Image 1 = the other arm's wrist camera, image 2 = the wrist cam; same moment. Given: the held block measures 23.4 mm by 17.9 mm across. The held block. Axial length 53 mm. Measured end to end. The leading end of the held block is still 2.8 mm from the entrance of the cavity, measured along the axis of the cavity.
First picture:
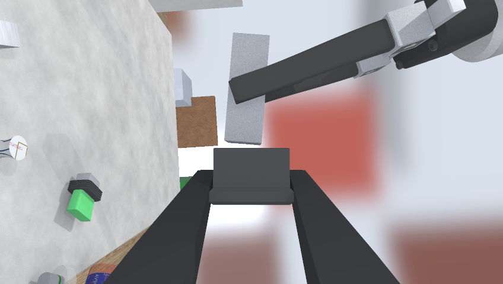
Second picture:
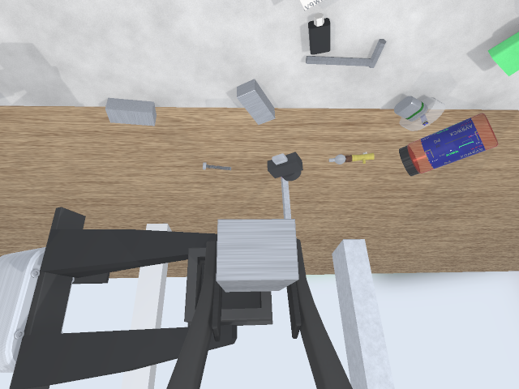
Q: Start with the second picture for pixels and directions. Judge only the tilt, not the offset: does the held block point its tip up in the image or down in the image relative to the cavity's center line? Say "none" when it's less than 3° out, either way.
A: Up
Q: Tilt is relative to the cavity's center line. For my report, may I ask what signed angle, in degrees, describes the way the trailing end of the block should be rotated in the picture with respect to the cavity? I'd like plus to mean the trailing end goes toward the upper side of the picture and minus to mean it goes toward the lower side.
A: +4°
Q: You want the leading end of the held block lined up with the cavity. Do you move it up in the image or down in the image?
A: Down
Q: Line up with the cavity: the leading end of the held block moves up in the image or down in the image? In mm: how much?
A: Down, 4.4 mm
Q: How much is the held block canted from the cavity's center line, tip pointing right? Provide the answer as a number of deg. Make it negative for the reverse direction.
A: -1
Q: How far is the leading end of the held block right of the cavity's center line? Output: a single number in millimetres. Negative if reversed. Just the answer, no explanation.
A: +10.5
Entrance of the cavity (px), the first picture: [251, 148]
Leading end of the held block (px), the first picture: [243, 143]
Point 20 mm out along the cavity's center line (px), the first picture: [251, 106]
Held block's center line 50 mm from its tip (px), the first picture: [251, 47]
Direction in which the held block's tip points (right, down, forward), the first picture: [-0.08, 1.00, -0.05]
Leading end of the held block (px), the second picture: [252, 270]
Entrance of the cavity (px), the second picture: [228, 281]
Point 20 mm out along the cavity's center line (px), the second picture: [225, 272]
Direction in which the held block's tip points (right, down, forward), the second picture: [-0.05, 0.35, 0.94]
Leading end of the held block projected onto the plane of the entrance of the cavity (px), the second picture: [252, 271]
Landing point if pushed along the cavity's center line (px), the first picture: [243, 148]
